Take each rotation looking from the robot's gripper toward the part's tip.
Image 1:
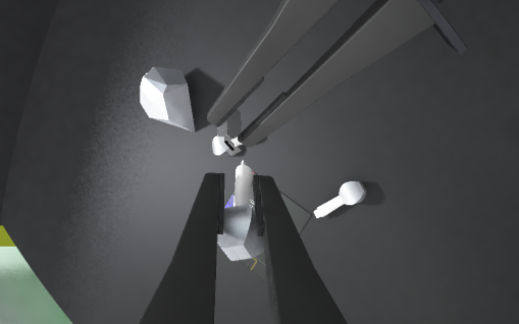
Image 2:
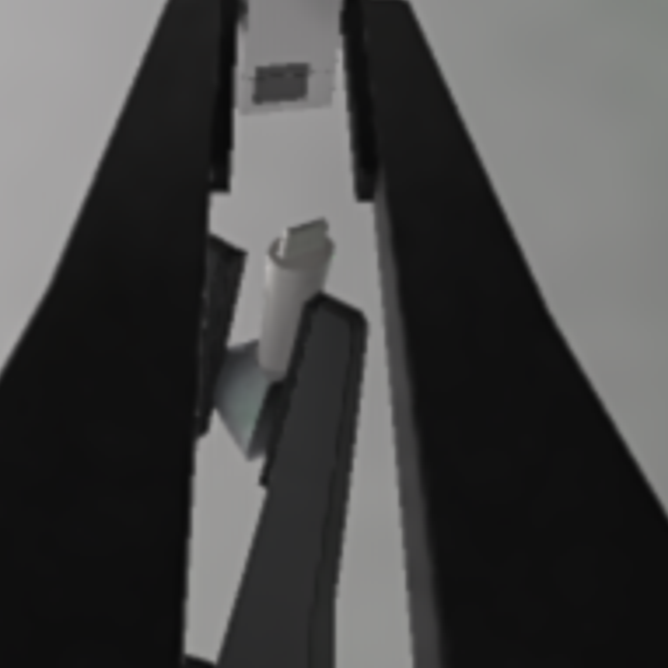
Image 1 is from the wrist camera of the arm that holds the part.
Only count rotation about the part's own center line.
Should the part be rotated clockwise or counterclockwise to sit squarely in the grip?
clockwise
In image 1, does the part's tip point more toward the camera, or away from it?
away
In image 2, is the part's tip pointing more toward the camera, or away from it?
toward
